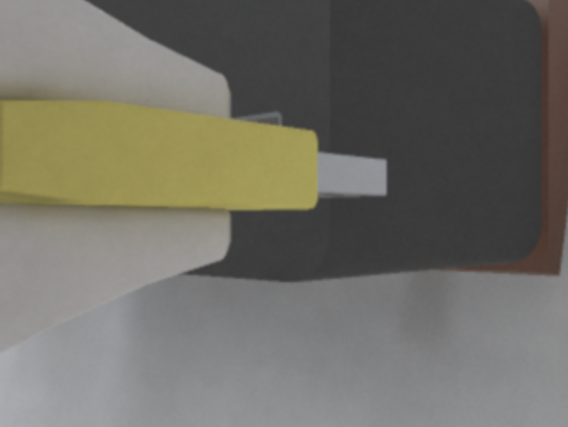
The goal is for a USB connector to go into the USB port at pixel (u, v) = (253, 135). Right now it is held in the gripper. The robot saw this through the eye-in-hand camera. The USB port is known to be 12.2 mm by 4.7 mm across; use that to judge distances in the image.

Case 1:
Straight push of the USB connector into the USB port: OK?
No. Move the USB connector 0.0046 m toward the top of the picture and 0.0231 m away from the viewer. Then guide it straight in.

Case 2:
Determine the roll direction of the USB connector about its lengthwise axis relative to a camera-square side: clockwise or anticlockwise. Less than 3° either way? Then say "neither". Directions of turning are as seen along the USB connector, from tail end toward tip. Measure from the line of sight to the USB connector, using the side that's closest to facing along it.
Anticlockwise
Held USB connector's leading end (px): (355, 179)
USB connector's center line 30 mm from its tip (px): (89, 159)
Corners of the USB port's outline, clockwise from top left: (229, 123), (278, 116), (278, 149), (229, 153)
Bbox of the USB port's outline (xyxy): [229, 116, 278, 153]
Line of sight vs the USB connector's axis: 49°

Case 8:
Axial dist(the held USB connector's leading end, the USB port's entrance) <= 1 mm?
Yes
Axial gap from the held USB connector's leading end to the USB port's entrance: 0.0002 m
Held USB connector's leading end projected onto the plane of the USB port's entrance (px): (356, 179)
